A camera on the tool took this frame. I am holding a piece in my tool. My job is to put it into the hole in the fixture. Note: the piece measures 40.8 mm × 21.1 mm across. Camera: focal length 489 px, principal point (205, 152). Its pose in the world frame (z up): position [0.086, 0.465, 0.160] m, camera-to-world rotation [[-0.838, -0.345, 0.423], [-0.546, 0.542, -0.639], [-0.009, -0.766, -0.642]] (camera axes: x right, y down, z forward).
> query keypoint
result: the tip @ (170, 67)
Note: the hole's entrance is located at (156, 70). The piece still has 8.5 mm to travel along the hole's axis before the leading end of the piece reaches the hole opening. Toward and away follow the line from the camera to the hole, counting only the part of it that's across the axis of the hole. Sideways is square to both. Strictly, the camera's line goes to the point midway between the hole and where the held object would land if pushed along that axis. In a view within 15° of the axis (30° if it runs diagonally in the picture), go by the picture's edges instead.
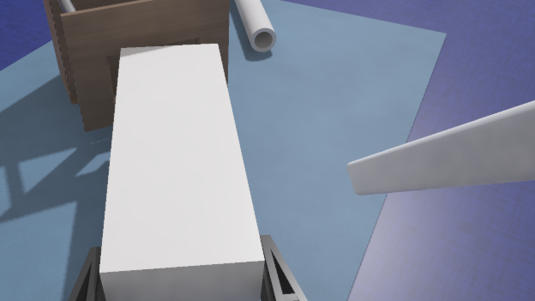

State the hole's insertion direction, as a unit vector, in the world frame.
[0.83, -0.55, 0.00]

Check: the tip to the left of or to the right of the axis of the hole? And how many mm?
Right, 6 mm

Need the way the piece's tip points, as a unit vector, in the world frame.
[0.61, -0.79, 0.01]

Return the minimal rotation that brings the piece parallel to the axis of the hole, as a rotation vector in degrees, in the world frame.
[0, 0, 18]

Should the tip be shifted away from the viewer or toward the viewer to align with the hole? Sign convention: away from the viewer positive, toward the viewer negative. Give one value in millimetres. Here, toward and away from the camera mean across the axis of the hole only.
2

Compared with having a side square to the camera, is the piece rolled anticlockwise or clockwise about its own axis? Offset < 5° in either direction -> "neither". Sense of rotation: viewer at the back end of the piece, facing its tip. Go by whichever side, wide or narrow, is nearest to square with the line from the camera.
neither

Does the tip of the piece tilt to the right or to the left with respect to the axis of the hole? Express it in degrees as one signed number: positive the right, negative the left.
17

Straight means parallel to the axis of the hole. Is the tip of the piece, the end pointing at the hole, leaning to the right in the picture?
Yes
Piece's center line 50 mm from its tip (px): (175, 139)
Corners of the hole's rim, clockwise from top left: (108, 58), (197, 39), (198, 80), (114, 100)
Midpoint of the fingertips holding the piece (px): (182, 253)
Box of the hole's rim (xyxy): [108, 39, 198, 100]
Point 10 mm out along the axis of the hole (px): (163, 81)
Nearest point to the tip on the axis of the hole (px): (162, 79)
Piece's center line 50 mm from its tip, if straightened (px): (218, 131)
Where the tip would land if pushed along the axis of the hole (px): (164, 58)
